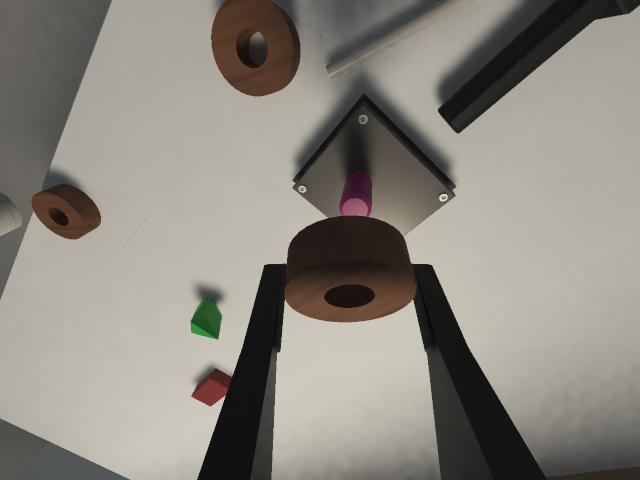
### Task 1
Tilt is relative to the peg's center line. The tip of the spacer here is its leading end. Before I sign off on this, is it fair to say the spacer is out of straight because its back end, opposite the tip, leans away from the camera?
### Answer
Yes
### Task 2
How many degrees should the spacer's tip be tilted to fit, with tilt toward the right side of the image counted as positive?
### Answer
10.1°
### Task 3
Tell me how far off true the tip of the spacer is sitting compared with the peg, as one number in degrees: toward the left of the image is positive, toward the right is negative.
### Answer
10.1°
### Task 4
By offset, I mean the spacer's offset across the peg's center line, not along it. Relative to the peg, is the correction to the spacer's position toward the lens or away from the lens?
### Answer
Away from the lens
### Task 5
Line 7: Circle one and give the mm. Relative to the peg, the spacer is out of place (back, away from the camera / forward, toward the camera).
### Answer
Forward, toward the camera, 2.0 mm
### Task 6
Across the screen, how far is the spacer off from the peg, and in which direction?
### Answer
0.9 mm to the left
